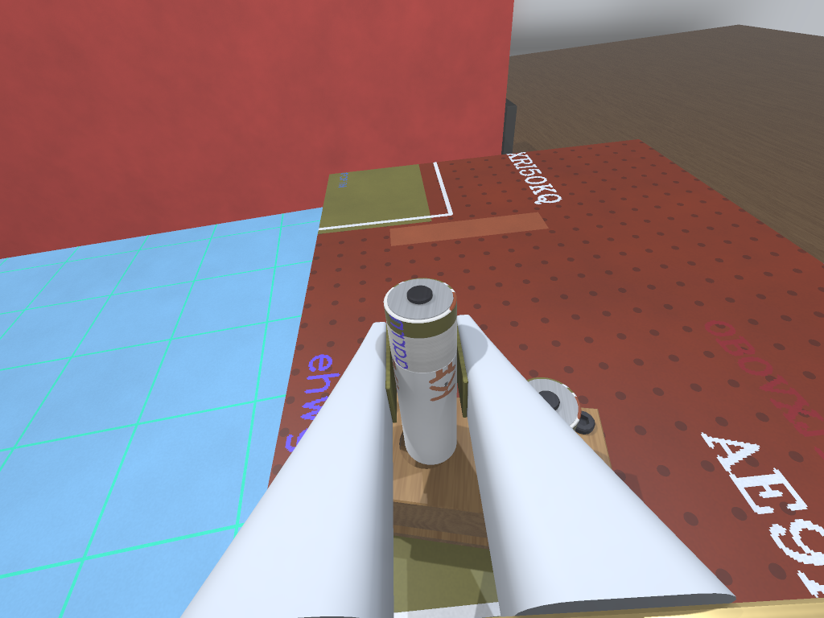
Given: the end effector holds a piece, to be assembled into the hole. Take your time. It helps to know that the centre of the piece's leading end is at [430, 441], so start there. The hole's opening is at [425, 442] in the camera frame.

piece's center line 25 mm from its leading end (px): [426, 381]
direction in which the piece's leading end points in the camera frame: [0.08, 0.78, 0.62]
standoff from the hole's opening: 0.7 mm
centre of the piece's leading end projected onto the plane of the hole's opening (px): [430, 442]
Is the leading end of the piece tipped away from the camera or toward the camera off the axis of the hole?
toward
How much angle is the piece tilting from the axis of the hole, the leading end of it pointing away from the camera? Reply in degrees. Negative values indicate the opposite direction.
-4.5
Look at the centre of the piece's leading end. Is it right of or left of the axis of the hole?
right
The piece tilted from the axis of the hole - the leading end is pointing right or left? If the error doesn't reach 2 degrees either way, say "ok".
ok
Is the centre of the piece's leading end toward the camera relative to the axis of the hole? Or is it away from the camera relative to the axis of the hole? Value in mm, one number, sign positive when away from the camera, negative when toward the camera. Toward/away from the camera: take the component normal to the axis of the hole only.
-0.1
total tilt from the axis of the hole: 4.5 degrees
